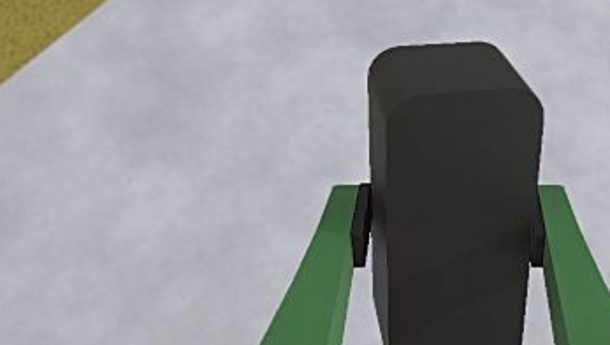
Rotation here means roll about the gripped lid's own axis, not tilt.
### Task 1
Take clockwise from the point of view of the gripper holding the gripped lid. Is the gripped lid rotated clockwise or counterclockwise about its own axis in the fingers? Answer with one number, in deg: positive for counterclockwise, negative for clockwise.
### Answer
-2
